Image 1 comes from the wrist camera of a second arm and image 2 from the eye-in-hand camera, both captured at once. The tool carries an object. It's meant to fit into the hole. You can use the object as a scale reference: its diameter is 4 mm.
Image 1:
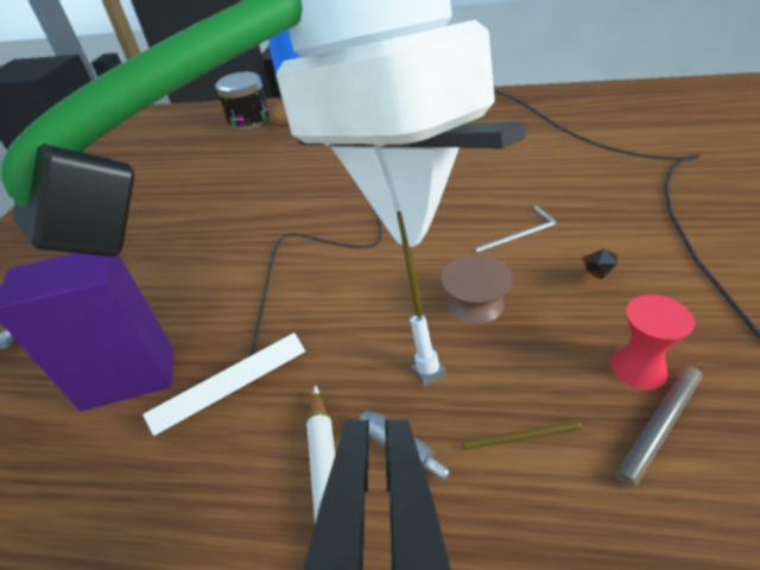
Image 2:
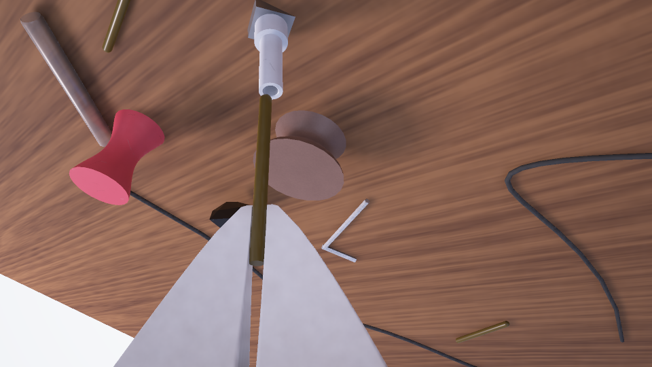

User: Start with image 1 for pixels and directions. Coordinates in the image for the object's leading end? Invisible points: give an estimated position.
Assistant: (419, 316)

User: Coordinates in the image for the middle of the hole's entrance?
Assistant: (417, 318)

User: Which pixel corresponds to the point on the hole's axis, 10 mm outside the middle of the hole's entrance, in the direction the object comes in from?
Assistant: (414, 302)

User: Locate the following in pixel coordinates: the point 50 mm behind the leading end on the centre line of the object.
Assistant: (403, 227)

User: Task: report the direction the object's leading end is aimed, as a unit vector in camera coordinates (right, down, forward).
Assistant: [0.19, 0.88, 0.44]

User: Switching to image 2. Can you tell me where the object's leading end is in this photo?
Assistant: (266, 95)

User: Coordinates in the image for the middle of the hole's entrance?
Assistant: (270, 91)

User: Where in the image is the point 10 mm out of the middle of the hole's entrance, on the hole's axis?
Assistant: (270, 114)

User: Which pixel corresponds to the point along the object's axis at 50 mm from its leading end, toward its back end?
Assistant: (258, 236)

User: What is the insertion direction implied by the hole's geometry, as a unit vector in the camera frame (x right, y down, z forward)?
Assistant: [-0.06, -0.85, 0.52]

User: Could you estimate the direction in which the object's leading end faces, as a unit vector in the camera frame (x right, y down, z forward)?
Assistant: [-0.03, -0.86, 0.51]

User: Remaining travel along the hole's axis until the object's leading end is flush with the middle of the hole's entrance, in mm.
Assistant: 1.5 mm

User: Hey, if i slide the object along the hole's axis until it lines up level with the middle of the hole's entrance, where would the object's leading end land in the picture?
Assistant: (266, 92)

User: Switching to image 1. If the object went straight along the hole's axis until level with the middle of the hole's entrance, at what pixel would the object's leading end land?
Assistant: (420, 319)

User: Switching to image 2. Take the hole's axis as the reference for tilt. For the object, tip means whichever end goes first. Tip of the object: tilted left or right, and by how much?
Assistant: Right by 2°

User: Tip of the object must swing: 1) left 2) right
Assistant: 1
